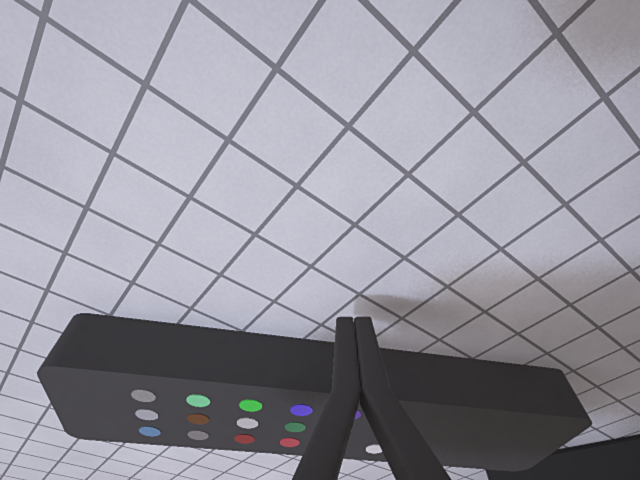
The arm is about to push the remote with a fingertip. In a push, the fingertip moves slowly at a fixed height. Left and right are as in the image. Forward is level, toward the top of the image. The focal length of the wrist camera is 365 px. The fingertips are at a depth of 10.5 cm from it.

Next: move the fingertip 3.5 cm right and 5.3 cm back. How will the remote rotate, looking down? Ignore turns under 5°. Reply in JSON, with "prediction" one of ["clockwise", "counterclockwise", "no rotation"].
{"prediction": "clockwise"}

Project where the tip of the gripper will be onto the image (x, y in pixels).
(437, 414)

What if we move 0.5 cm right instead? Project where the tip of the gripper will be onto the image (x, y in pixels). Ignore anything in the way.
(369, 327)

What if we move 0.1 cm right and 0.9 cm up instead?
(360, 353)

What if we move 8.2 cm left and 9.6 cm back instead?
(158, 464)

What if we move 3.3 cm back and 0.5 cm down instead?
(346, 374)
